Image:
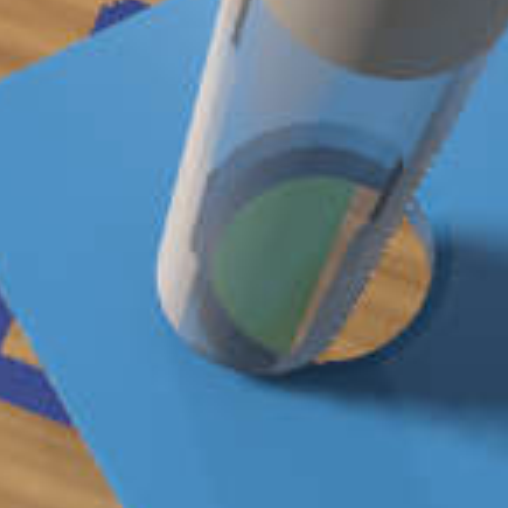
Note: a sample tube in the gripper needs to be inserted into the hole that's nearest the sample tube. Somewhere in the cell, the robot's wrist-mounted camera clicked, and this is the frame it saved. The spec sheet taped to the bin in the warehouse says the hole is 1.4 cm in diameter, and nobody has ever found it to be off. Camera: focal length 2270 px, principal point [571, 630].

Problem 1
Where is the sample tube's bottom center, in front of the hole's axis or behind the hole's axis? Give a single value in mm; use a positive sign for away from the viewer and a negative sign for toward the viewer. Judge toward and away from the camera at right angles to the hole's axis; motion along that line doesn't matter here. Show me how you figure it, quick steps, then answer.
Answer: Bottom at [254, 283], hole at [321, 247]
Gap along the axis ≈ 1.0 mm
Pushed straight in, it lands at [255, 288]
Its miss has a component of 38.5 px toward the viewer
Scale that way ≈ 15.63 px/mm
Offset = 38.5 / 15.63 = 2.5 mm
=> -2.5

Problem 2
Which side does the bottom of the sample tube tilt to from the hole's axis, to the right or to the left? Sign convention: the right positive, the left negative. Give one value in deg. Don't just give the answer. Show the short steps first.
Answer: Bottom at [254, 283]
30 mm back along its center line: [330, 88]
If it were straight, that would be at [234, 85]
The difference has a component of 96.2 px to the right
At about 20.93 px/mm, that's 96.2 / 20.93 = 4.6 mm
Its upper end leans asin(4.6 / 30) = 9° that way, so its bottom points to the left
=> -9

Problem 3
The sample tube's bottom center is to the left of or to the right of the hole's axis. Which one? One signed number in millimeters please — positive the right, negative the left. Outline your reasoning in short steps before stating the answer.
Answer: Bottom at [254, 283], hole at [321, 247]
Gap along the axis ≈ 1.0 mm
Pushed straight in, it lands at [255, 288]
Its miss has a component of 67.8 px to the left
Scale that way ≈ 16.37 px/mm
Offset = 67.8 / 16.37 = 4.1 mm
=> -4.1
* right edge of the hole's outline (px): [434, 242]
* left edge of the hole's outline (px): [206, 251]
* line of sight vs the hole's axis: 19°
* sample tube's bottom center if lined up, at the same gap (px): [320, 241]
